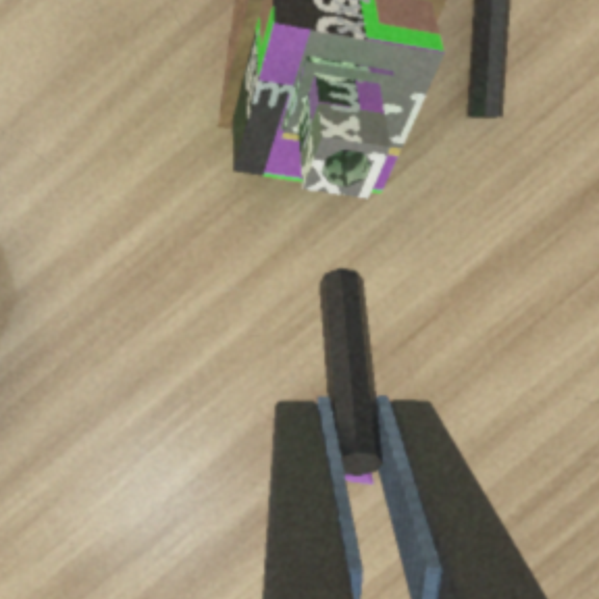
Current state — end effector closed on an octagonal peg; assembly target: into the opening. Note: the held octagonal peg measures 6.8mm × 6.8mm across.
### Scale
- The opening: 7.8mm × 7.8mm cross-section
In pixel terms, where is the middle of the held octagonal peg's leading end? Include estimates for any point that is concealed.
(341, 281)

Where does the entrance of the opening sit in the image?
(345, 168)

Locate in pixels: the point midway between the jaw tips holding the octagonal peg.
(350, 421)

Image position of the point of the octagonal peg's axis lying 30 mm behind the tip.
(355, 442)

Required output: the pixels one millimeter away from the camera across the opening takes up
4.5

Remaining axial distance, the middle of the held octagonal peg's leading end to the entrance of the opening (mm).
16.4 mm

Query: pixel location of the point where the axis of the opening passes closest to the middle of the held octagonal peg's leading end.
(355, 240)

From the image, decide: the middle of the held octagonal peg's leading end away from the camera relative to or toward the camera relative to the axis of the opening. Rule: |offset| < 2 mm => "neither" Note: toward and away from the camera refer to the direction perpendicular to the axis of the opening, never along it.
away

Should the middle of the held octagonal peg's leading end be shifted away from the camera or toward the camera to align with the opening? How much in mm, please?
toward, 9.4 mm

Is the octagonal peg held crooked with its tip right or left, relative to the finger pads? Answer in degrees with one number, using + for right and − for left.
0

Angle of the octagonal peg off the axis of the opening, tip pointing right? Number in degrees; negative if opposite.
1

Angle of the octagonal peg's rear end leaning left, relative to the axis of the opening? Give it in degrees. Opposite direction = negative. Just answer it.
1

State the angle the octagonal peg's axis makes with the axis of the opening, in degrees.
2 deg
